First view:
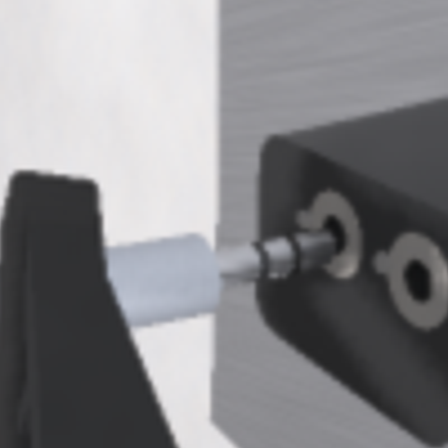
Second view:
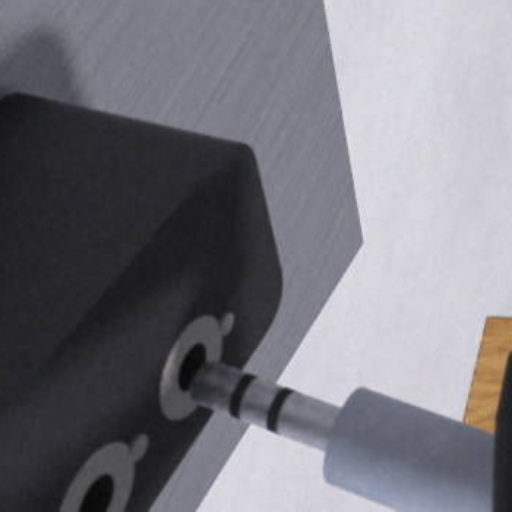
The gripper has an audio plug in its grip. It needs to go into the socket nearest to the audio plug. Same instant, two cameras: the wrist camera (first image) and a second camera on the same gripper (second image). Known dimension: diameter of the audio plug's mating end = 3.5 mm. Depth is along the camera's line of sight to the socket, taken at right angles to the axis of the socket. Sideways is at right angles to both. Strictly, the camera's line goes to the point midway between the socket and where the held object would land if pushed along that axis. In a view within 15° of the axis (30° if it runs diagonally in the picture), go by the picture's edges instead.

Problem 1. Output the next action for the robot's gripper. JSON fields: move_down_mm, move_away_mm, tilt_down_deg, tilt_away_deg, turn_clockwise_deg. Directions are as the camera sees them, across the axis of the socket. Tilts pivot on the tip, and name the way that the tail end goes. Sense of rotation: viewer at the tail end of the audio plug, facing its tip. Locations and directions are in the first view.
{"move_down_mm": -0.9, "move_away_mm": 0.8, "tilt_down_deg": 2, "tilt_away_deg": 2, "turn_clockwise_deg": 0}

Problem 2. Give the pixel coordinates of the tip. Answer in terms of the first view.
[328, 245]

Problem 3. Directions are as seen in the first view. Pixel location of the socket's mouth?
[334, 234]

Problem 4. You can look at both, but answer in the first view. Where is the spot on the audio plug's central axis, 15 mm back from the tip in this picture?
[189, 275]

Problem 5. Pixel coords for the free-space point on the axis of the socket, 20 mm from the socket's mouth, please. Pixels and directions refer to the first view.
[144, 280]

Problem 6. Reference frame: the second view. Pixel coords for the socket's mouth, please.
[192, 367]

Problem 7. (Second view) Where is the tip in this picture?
[198, 379]

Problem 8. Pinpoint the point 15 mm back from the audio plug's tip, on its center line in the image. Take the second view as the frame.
[357, 438]

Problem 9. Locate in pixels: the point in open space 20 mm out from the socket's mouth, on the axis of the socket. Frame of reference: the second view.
[405, 433]

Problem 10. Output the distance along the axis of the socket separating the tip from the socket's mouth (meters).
0.0015

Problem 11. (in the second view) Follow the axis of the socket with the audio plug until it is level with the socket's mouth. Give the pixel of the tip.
[183, 374]

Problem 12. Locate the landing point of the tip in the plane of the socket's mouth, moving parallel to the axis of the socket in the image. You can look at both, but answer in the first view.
[341, 242]

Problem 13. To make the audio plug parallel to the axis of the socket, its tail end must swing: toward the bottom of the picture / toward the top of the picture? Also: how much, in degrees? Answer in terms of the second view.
3 degrees up

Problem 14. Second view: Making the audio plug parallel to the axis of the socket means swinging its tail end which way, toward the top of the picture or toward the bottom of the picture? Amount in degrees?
3 degrees up
